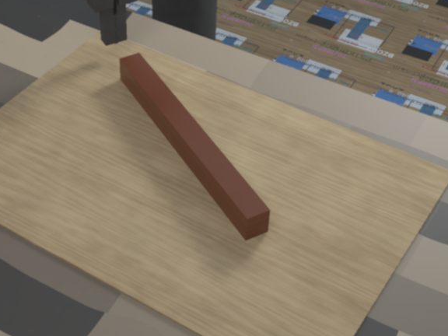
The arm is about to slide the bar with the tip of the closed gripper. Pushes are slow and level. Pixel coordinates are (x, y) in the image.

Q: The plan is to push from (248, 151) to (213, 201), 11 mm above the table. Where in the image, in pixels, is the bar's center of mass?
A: (187, 137)

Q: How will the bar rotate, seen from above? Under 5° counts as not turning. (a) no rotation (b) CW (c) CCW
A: b
